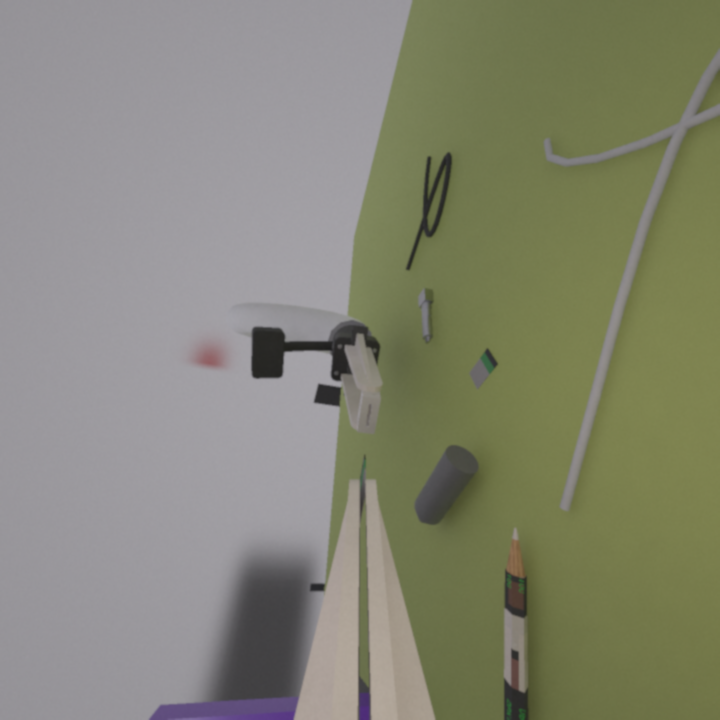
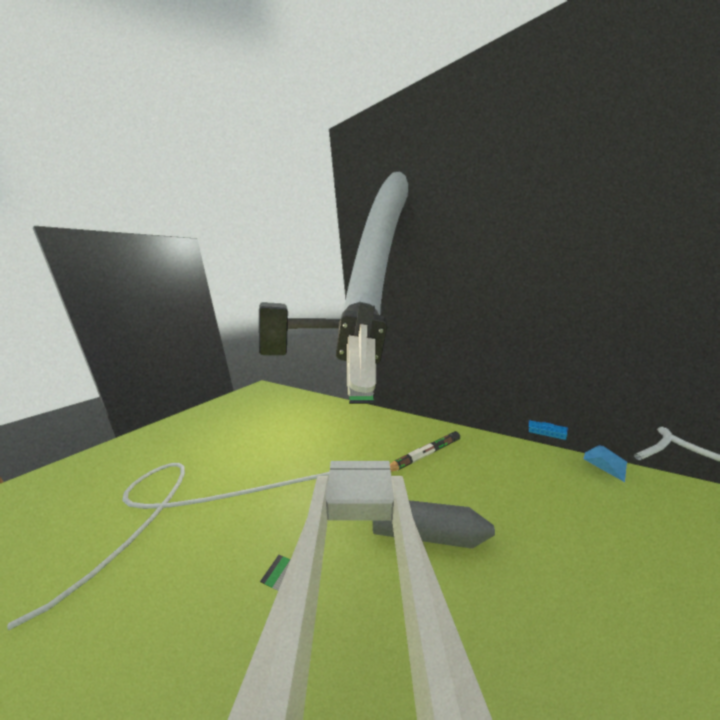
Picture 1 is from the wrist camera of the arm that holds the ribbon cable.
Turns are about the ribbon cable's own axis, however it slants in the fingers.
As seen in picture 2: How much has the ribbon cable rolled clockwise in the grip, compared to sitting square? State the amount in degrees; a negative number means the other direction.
-9
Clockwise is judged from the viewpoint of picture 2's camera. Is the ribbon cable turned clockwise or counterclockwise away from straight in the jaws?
counterclockwise
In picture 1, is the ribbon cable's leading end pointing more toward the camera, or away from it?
away
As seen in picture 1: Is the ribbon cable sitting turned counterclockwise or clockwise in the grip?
clockwise
